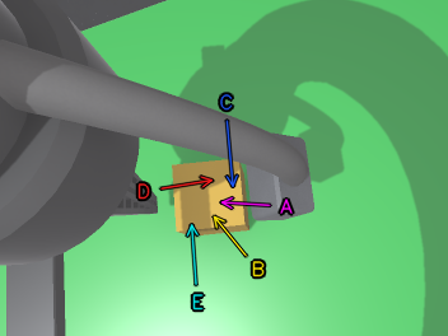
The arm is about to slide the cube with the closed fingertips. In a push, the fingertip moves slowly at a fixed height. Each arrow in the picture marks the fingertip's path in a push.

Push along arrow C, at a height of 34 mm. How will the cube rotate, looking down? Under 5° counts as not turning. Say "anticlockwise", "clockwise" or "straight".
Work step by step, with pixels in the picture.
The push goes from (227, 120) to (232, 186).
In the picture, it goes mostly down.
The center of mass is at (213, 200).
The push's line passes right of the center of mass.
Pushing down, right of the center of mass, turns it clockwise.
Answer: clockwise
